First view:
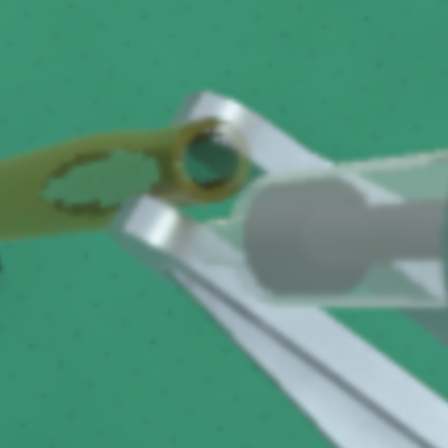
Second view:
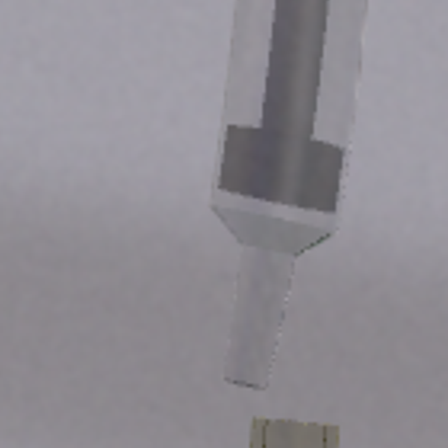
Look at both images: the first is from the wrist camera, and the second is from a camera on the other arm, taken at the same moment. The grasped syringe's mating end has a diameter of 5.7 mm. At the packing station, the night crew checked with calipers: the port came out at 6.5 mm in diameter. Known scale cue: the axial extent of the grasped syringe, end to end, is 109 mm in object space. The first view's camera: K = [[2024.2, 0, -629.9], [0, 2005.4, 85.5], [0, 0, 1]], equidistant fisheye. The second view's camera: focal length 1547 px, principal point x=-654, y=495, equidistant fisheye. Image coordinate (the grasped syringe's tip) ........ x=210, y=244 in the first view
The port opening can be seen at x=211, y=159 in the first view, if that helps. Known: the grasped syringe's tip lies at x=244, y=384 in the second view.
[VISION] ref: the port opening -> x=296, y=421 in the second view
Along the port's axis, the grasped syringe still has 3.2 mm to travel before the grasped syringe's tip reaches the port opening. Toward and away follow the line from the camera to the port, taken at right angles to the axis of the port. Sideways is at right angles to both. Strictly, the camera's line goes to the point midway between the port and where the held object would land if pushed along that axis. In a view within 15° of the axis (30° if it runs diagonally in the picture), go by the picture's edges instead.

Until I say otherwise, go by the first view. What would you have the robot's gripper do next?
Swing the grasped syringe's rear end 8.7 deg toward the viewer, pivoting on its tip. Shift the grasped syringe 0.009 m toward the top of the picture and 0.003 m away from the viewer. Then slide it straight in.
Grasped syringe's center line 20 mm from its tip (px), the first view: x=304, y=238
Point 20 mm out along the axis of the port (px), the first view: x=277, y=146
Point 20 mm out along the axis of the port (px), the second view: x=306, y=221
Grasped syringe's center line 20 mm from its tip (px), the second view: x=279, y=178
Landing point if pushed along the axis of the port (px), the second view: x=242, y=417
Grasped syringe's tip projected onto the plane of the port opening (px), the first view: x=200, y=244
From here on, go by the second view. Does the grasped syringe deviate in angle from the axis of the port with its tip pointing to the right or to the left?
Left
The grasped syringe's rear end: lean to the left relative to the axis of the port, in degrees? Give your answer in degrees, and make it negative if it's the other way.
-7.8
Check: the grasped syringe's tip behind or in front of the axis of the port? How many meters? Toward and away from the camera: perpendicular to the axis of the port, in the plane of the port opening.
0.007 m in front
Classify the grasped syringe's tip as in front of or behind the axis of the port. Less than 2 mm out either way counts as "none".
In front
